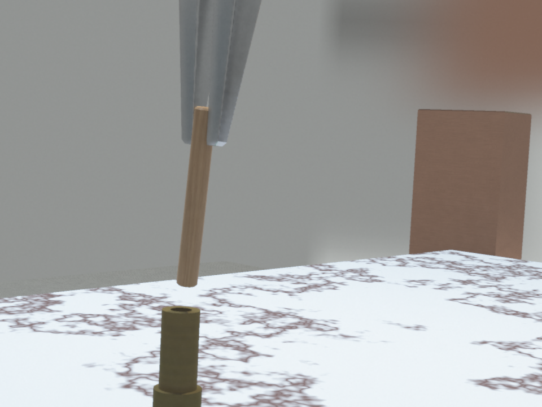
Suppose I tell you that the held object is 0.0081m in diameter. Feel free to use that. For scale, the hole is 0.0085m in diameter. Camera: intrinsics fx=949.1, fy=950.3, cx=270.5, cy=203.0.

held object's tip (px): (186, 285)
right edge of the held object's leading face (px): (195, 285)
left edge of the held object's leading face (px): (178, 284)
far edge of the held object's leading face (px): (186, 282)
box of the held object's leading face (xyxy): [178, 282, 195, 287]
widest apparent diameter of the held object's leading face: 17 px
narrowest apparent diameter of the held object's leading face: 5 px
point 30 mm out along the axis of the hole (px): (184, 232)
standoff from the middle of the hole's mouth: 10.0 mm
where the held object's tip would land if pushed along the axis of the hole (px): (185, 311)
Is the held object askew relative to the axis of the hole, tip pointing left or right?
left
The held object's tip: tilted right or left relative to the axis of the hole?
left
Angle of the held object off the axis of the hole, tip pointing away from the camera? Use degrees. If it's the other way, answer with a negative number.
5.8
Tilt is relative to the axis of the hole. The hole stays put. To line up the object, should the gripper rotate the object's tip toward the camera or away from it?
Rotate the tip 5.8° toward the camera.
